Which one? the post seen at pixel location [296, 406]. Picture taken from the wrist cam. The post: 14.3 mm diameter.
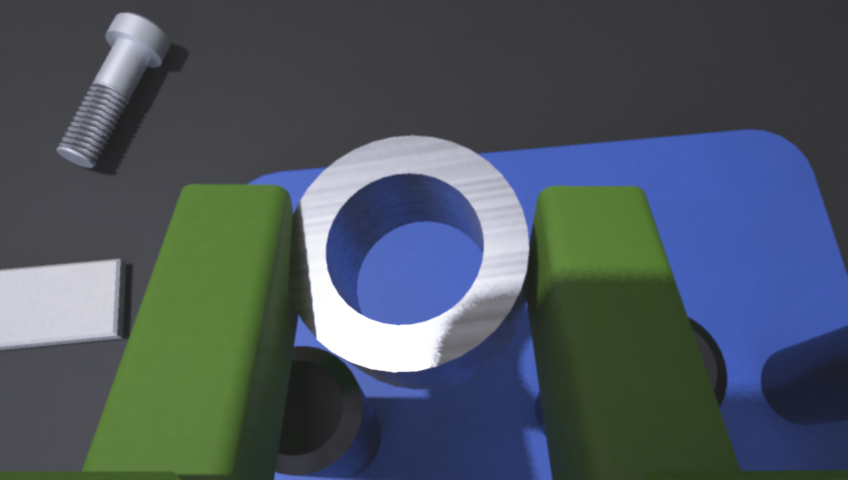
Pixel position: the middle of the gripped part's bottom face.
(423, 284)
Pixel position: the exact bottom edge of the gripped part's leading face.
(423, 389)
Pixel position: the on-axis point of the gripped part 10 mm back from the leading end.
(408, 256)
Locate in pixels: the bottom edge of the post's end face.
(293, 455)
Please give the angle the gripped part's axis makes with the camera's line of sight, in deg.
17°
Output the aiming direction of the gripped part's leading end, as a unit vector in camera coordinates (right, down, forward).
[0.14, 0.33, 0.93]
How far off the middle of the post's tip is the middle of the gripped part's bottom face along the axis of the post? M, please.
Unclear from nearly end-on: roughly 0.0010 to 0.0120 m. A look from the side would help.
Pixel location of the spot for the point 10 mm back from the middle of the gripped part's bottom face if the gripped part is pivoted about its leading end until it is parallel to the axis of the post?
(424, 256)
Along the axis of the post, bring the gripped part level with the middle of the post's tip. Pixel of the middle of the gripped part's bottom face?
(422, 296)
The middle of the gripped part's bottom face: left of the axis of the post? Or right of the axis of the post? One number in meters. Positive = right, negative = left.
0.0139
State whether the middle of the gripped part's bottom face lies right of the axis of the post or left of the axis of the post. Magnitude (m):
Right, 0.0139 m
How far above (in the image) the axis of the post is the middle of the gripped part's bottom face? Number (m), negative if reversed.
0.0127
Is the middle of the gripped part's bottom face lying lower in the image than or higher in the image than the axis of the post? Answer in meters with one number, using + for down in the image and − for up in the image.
-0.0127
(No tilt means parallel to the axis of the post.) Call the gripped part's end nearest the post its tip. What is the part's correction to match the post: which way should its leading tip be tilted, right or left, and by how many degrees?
Left, 9 degrees
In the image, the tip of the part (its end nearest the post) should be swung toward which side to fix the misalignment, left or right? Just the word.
left
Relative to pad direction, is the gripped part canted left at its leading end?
No
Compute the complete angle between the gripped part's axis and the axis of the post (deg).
9°
